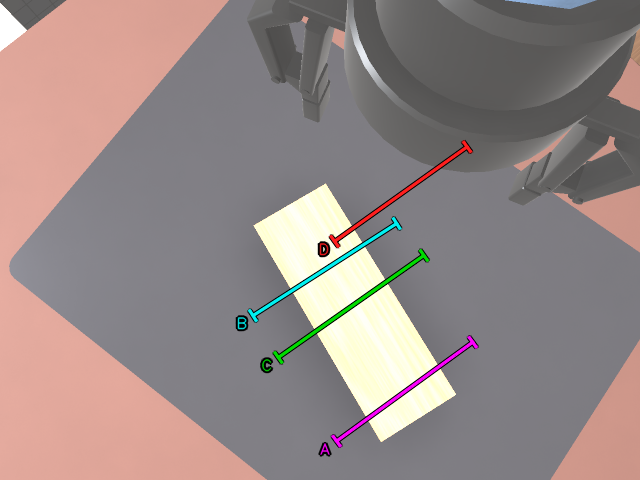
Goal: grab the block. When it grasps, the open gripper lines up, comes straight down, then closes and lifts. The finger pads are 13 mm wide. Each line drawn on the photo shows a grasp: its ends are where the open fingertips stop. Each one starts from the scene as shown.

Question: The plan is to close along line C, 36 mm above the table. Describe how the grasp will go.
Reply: It's held firmly, and lifts cleanly.

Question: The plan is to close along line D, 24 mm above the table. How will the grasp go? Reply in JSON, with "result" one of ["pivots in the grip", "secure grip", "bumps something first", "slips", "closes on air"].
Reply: {"result": "bumps something first"}
